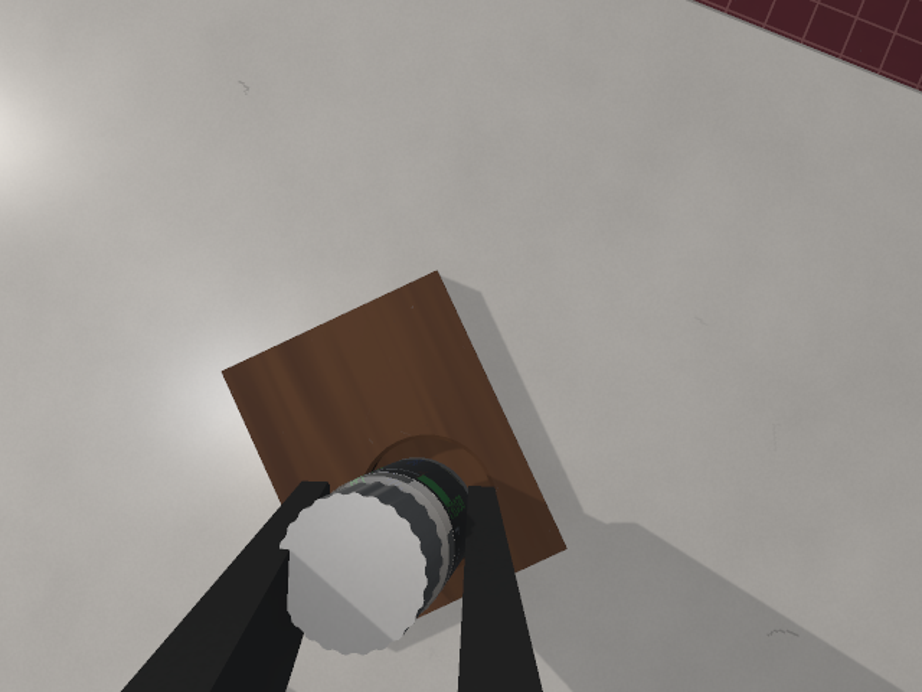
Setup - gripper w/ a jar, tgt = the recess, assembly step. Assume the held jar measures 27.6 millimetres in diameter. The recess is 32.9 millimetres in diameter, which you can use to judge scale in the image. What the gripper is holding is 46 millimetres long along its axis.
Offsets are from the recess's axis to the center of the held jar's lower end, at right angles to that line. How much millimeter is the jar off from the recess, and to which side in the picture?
1.0 mm to the left

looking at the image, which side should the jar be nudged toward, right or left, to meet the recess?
right

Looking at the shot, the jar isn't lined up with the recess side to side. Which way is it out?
Left

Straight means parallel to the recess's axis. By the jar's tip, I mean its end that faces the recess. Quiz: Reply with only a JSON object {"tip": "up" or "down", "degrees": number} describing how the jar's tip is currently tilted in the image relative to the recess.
{"tip": "down", "degrees": 3}

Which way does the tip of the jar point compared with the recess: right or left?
Right
